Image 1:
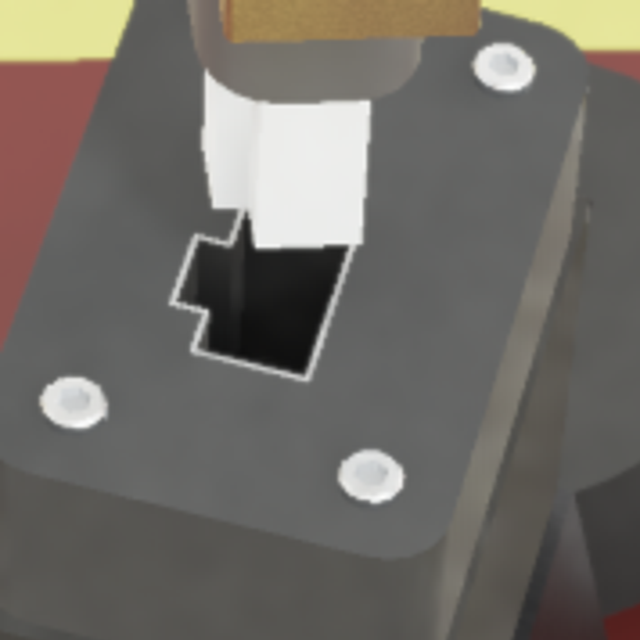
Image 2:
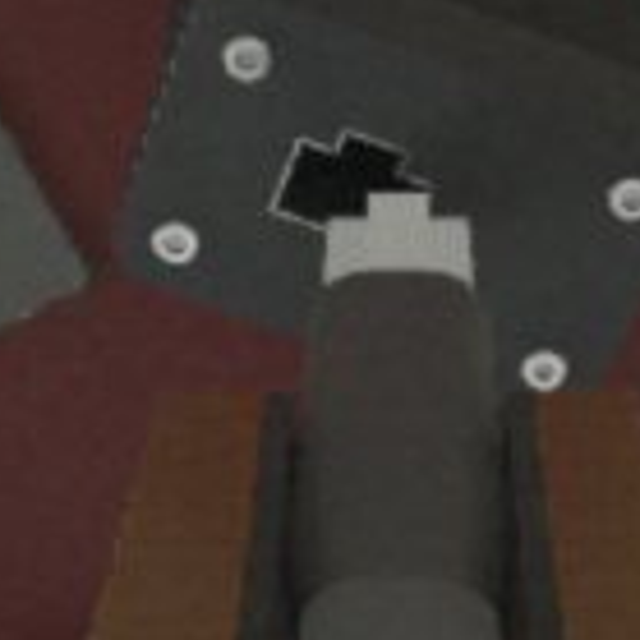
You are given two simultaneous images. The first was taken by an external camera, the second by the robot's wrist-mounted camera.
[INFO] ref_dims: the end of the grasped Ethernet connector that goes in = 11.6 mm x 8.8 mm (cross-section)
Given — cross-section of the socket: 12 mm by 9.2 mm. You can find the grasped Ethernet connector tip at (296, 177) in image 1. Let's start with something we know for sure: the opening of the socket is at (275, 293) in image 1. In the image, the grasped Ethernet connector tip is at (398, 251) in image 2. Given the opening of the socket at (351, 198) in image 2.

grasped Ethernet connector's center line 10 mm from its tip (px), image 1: (301, 75)
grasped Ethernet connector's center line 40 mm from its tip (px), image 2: (398, 550)
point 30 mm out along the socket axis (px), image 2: (342, 384)
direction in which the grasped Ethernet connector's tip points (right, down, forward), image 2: [0.02, -0.43, 0.90]
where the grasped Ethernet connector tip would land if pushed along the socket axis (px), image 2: (398, 214)
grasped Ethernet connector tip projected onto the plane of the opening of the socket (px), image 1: (293, 242)

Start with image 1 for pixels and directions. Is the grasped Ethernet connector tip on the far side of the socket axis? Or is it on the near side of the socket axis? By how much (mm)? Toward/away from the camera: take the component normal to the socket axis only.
far side, 4.3 mm

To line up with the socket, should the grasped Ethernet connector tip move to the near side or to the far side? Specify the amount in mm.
near side, 4.3 mm

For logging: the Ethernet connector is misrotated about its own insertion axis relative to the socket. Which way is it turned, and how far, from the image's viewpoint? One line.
counterclockwise 22 degrees

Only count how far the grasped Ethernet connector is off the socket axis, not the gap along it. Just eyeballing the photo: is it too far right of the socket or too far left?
It's too far right.

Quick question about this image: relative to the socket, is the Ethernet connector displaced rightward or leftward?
It's displaced rightward.

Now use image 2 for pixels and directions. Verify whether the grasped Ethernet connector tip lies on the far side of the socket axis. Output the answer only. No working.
yes
